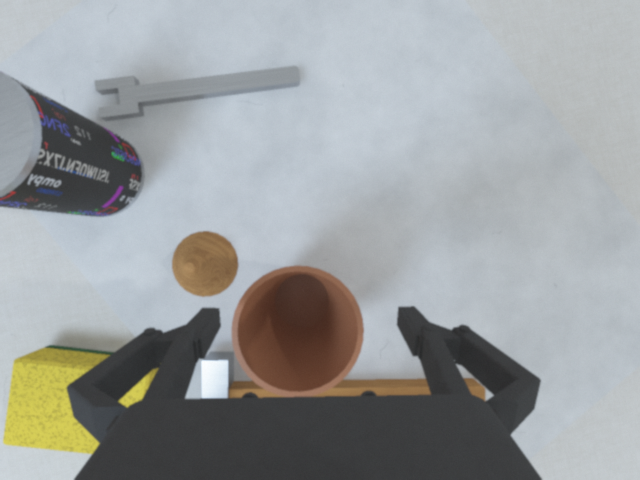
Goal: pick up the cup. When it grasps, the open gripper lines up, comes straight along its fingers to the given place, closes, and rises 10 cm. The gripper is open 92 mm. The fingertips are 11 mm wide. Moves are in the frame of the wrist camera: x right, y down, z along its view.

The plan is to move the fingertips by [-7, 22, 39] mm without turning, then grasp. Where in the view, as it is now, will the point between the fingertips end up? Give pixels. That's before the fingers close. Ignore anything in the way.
[300, 336]

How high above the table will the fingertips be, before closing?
75 mm

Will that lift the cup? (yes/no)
yes

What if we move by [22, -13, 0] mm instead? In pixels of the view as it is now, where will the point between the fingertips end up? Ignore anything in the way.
[351, 291]

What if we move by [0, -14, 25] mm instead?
[311, 282]

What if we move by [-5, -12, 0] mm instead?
[300, 294]

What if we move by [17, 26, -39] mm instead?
[349, 404]

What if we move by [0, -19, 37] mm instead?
[311, 273]

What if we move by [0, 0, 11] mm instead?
[310, 311]

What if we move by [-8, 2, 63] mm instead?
[301, 298]

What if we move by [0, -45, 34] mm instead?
[311, 231]
